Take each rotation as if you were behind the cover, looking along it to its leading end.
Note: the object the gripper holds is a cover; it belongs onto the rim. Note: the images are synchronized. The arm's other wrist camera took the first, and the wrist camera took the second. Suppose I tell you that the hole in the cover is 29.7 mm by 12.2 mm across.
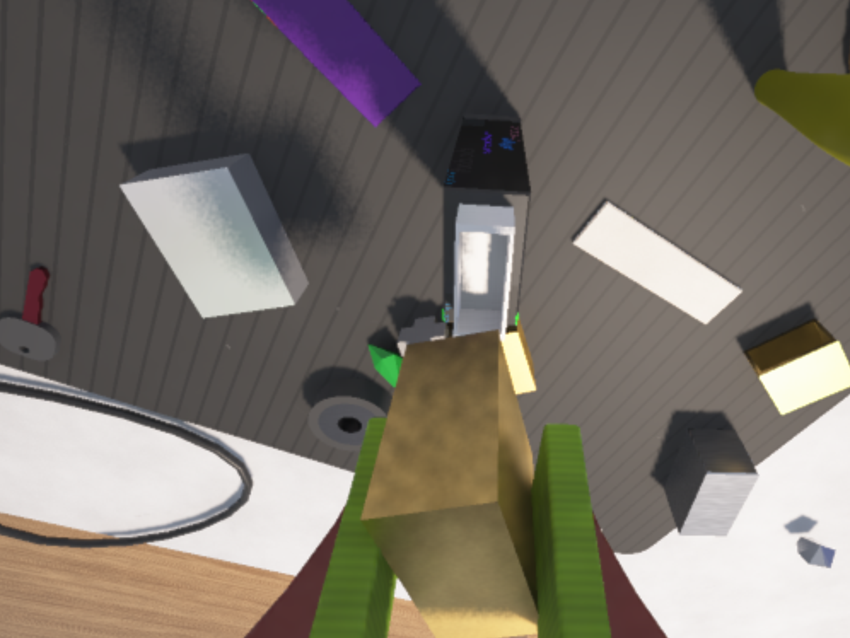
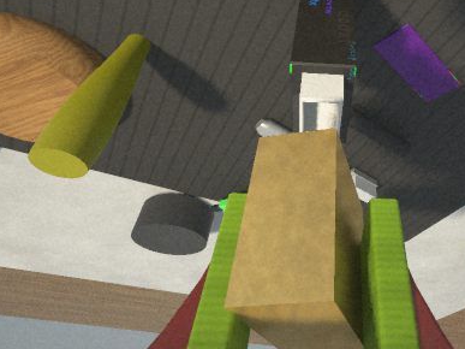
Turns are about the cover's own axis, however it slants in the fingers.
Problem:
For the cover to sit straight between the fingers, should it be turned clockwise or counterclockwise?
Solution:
clockwise
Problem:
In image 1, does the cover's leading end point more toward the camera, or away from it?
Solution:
away
